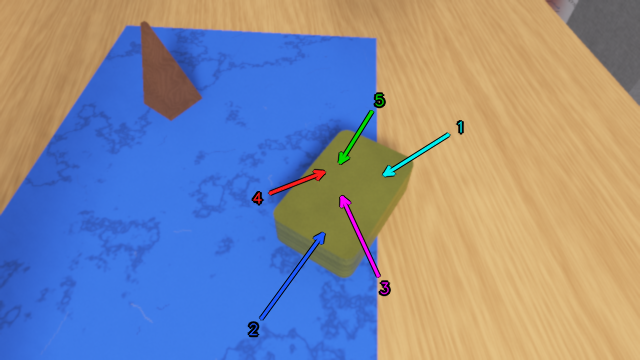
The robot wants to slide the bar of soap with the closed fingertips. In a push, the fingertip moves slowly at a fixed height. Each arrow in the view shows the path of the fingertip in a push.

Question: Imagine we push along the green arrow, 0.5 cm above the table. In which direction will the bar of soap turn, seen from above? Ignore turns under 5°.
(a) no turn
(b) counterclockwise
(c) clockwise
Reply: b

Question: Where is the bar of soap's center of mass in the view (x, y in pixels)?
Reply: [345, 198]
